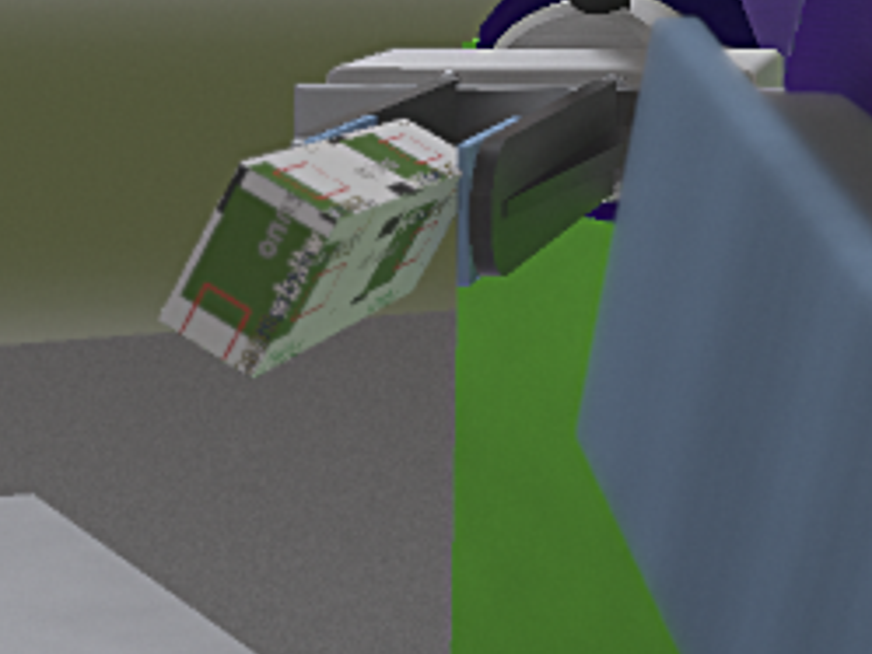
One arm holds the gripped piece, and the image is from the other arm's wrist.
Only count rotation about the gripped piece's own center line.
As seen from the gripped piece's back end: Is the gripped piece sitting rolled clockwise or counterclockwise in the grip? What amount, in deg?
counterclockwise, 28°

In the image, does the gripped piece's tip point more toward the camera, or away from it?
toward
